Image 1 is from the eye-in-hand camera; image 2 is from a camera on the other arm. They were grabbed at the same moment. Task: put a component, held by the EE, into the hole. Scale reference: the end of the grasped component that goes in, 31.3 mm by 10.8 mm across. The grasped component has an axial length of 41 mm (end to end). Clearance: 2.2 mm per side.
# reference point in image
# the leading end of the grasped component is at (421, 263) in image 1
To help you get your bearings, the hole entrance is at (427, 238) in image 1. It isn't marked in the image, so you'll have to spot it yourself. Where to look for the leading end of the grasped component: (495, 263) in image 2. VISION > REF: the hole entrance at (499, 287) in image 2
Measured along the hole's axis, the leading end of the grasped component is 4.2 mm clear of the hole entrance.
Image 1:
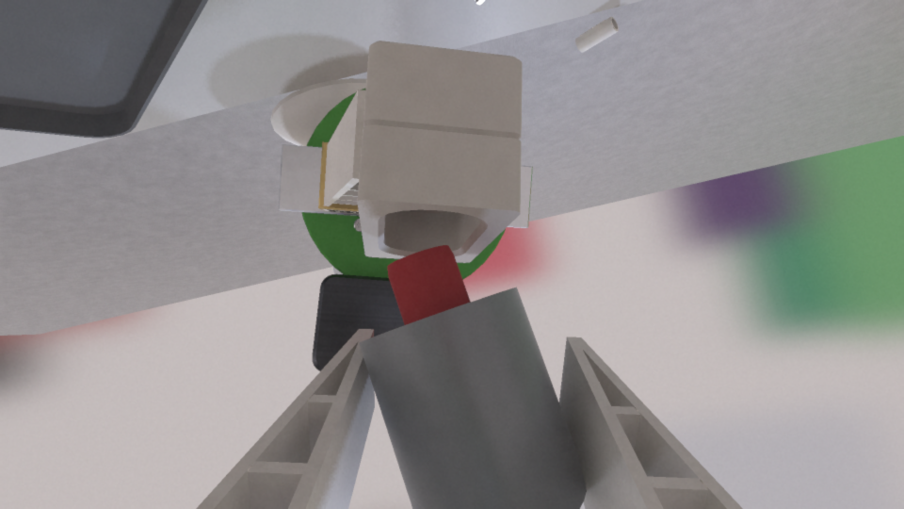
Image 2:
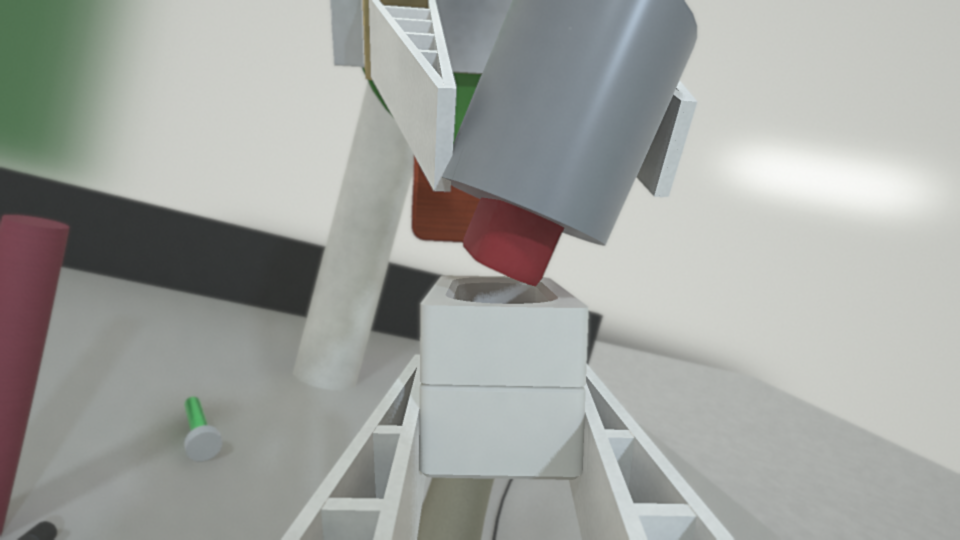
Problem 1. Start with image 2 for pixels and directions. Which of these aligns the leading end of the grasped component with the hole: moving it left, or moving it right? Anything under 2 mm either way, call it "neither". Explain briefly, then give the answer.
Leading end at (495, 263), hole at (499, 287)
Gap along the axis ≈ 4.2 mm
Pushed straight in, it lands at (494, 288)
Its miss has a component of 4.4 px left
Scale that way ≈ 5.84 px/mm
Offset = 4.4 / 5.84 = 0.8 mm
Answer: neither

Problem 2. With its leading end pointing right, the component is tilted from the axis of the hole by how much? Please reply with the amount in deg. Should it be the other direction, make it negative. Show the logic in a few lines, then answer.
Leading end at (495, 263)
30 mm back along its center line: (566, 96)
If it were straight, that would be at (499, 82)
The difference has a component of 68.1 px right
At about 6.09 px/mm, that's 68.1 / 6.09 = 11.2 mm
Its rear end leans asin(11.2 / 30) = 22° that way, so its leading end points left
Answer: -22

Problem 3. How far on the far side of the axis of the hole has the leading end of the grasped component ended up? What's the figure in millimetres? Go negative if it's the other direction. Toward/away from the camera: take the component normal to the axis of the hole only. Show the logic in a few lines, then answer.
Image 2: leading end at (495, 263), hole at (499, 287)
Image 1: leading end at (421, 263), hole at (427, 238)
Let g be the gap along the axis, d the offset away from image 2's camera, and s the offset to the right in image 2
s ≈ -0.8 mm
In image 2 it looks 4.1 mm out along the axis: 0.99 g + 0.12 d = 4.1
In image 1 it looks 4.4 mm out along the axis: 0.98 g - 0.22 d + 0.03 s = 4.4
Solving: g = 4.3 mm, d = -1.1 mm
Answer: -1.1

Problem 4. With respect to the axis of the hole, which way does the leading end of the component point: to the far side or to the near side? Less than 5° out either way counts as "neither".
neither

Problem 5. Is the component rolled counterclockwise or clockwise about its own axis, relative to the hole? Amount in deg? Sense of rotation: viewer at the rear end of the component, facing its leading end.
8° counterclockwise

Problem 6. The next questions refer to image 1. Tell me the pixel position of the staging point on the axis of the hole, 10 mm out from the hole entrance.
(424, 295)

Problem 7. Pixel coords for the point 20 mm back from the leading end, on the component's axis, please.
(458, 371)

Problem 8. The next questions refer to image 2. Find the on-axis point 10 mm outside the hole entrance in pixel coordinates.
(500, 229)

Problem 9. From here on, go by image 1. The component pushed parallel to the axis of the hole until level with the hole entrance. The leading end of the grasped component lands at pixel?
(422, 240)
